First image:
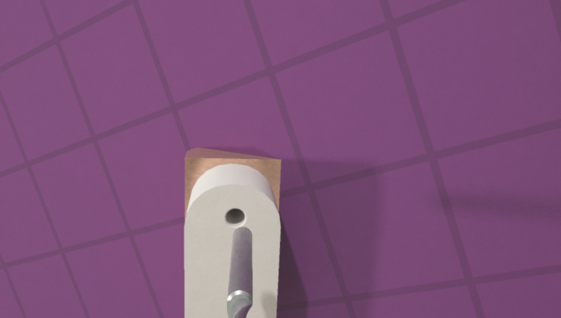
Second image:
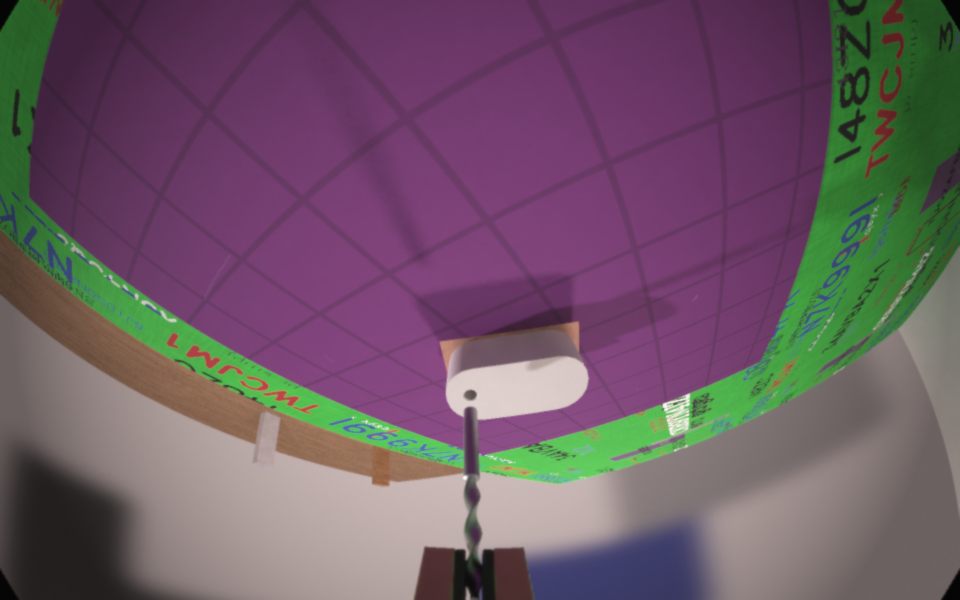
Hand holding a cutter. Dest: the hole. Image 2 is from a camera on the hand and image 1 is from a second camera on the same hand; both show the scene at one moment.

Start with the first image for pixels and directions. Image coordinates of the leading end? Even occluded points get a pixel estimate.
(242, 234)
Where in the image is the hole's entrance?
(235, 218)
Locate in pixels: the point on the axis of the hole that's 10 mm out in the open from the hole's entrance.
(236, 233)
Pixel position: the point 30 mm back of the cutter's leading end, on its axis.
(239, 305)
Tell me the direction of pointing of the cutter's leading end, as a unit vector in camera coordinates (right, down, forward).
[-0.06, -0.27, 0.96]
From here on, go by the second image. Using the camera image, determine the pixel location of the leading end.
(470, 410)
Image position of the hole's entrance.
(470, 395)
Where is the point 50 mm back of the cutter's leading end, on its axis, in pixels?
(473, 545)
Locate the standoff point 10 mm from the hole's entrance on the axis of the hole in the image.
(470, 413)
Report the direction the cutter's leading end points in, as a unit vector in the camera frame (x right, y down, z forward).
[-0.03, -0.44, 0.90]
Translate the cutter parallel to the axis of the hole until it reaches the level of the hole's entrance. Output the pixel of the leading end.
(470, 392)
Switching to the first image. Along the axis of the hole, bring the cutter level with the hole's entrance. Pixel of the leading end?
(241, 219)
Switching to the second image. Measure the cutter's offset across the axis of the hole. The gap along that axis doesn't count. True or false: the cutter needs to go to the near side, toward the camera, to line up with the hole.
False
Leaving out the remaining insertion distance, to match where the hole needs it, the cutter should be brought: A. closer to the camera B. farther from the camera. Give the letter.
B
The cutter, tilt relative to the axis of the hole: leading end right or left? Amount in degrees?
Left, 2 degrees
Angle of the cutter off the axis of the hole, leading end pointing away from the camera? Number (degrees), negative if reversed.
-2
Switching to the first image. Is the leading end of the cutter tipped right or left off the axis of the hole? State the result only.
Right
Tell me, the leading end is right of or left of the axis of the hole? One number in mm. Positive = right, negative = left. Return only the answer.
2
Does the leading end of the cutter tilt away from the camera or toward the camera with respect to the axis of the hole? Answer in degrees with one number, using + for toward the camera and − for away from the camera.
1
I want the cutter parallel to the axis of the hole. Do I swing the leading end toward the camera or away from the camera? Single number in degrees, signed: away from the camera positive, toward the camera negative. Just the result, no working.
1
